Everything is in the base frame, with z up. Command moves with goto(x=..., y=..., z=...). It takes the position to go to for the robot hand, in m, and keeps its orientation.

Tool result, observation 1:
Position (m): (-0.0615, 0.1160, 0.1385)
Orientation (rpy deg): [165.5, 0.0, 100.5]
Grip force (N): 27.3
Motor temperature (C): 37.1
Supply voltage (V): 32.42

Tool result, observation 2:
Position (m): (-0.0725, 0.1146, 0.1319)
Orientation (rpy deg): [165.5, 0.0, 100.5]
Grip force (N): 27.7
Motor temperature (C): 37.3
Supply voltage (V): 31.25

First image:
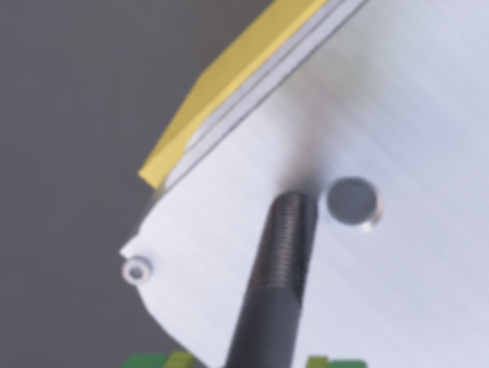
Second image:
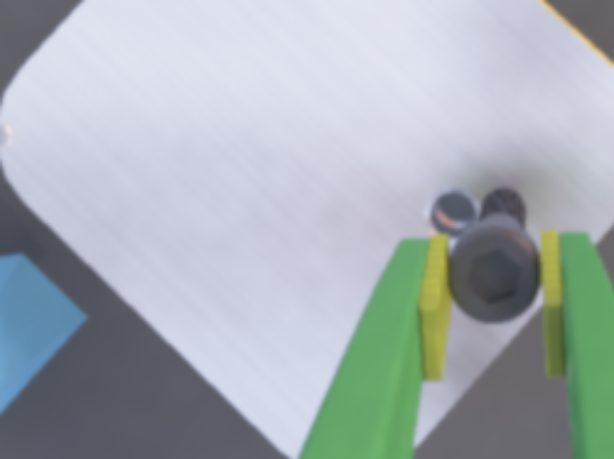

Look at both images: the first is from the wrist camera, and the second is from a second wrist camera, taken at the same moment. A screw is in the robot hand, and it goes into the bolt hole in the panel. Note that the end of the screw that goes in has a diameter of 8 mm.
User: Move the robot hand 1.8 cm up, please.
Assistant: goto(x=-0.0725, y=0.1146, z=0.1499)
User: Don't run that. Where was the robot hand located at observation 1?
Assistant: (-0.0615, 0.1160, 0.1385)
